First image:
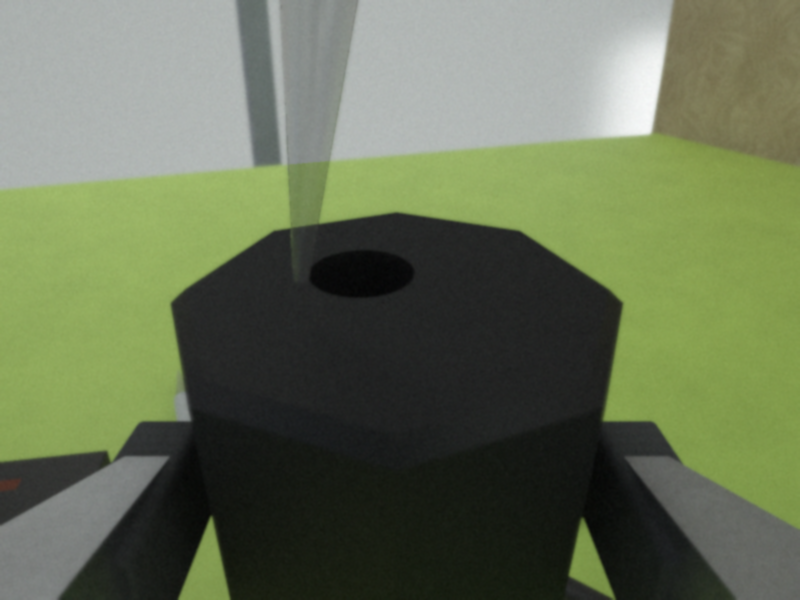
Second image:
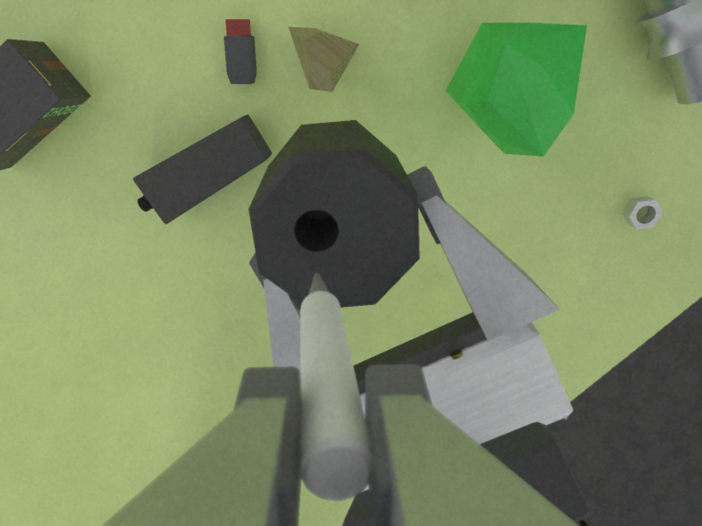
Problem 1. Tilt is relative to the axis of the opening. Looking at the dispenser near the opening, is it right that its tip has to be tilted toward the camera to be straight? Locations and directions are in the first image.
No

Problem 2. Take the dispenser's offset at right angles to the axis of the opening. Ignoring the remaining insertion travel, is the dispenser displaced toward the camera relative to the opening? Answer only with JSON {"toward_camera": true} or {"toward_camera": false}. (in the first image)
{"toward_camera": true}

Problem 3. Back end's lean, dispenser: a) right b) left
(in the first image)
a

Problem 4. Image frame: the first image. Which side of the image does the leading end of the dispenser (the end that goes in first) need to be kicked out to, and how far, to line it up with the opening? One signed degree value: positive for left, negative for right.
-8°

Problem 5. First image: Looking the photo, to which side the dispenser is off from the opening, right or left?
Left

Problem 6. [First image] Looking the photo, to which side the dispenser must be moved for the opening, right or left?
Right

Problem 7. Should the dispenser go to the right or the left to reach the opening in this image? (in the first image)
The right
